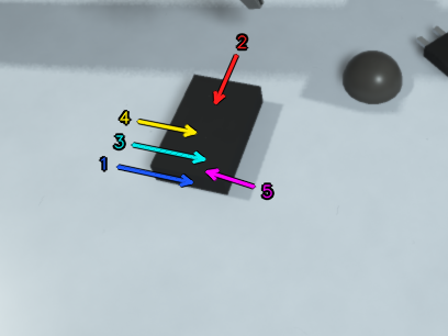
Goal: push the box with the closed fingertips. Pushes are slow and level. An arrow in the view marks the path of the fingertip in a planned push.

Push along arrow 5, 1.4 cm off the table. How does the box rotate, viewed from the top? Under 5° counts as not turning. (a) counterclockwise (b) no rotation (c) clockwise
c
